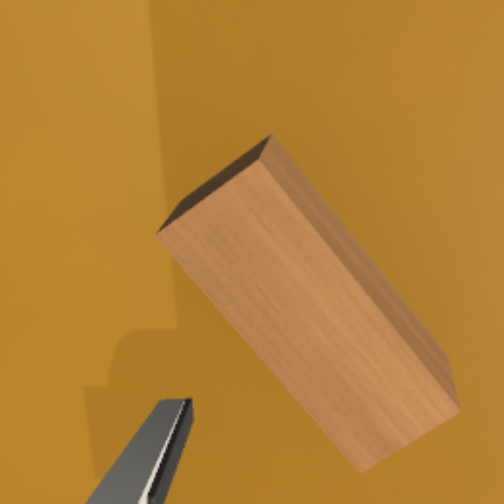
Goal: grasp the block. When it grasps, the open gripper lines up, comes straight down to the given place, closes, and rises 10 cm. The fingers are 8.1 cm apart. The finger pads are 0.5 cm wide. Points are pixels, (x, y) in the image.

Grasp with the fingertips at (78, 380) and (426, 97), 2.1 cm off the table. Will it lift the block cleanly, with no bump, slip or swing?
No
